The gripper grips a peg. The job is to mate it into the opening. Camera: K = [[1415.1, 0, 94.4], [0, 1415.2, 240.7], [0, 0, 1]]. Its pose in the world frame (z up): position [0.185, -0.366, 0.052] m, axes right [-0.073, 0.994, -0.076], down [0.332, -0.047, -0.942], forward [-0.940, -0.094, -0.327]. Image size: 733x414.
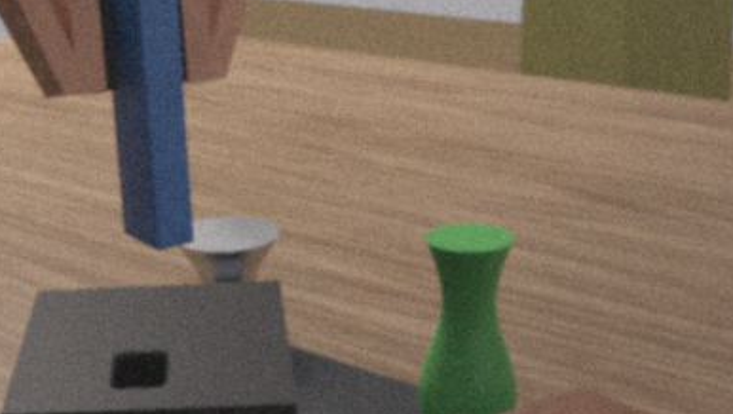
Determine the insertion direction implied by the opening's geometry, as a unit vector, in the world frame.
[0.00, 0.00, -1.00]
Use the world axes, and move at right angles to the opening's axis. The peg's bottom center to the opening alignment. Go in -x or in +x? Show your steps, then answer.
Move right ≈ -3.3 mm, along [-0.06, 1.00, 0.00]
Move away from the camera ≈ -3.3 mm, along [-1.00, -0.06, 0.00]
x: -3.3 × -0.06 + -3.3 × -1.0 = 3.5 mm
So: +x
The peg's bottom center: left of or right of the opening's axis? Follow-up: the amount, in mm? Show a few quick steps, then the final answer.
Bottom at (158, 237), opening at (139, 369)
Gap along the axis ≈ 15.2 mm
Pushed straight in, it lands at (166, 356)
Its miss has a component of 27.3 px right
Scale that way ≈ 8.33 px/mm
Offset = 27.3 / 8.33 = 3.3 mm
So: right, 3.3 mm
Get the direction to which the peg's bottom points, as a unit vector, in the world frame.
[0.02, 0.01, -1.00]
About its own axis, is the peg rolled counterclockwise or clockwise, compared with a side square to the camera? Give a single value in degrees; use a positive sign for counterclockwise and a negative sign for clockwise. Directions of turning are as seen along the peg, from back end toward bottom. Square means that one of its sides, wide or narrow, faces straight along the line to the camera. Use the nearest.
28
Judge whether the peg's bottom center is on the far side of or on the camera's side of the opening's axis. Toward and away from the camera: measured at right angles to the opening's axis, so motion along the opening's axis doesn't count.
far side
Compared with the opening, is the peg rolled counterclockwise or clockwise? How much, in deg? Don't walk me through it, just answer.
counterclockwise, 31°
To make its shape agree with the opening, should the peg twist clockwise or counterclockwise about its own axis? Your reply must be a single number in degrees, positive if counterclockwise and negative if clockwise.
-31
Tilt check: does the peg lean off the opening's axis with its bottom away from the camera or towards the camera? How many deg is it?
towards, 1°
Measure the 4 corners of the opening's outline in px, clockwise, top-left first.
(116, 353), (166, 351), (164, 385), (111, 387)
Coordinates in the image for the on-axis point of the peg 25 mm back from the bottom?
(141, 26)
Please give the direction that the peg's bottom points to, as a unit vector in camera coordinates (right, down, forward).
[0.09, 0.95, 0.31]
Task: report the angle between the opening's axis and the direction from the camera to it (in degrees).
66°
